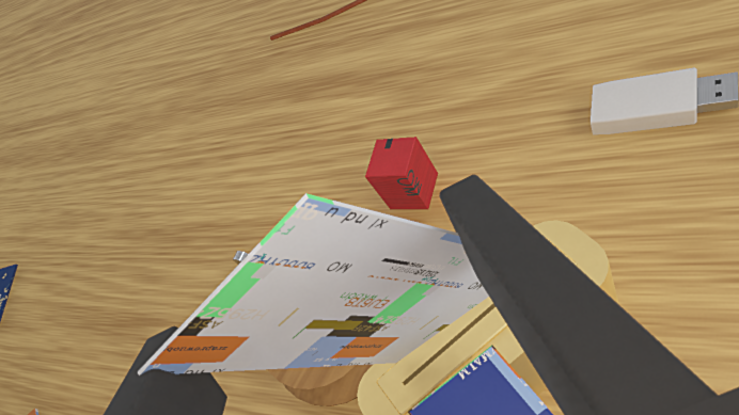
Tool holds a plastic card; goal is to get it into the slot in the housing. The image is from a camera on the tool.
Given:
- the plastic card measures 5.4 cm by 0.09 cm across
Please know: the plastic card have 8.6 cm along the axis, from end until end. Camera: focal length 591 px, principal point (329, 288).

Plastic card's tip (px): (463, 313)
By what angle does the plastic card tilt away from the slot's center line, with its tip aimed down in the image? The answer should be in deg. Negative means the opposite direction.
-16
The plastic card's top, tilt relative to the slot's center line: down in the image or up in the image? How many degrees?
16 deg down
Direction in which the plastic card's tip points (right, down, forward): [0.67, 0.06, 0.74]
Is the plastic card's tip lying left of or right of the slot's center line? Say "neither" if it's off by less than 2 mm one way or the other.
neither
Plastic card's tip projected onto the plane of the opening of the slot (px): (475, 329)
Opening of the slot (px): (471, 324)
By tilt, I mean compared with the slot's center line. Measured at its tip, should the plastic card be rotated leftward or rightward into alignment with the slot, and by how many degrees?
Leftward, 15°
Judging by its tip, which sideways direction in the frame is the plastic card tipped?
Right
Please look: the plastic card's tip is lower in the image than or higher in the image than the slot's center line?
Lower
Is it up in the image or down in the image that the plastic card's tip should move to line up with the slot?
Up
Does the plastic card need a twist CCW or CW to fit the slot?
It needs a 15° twist CCW.
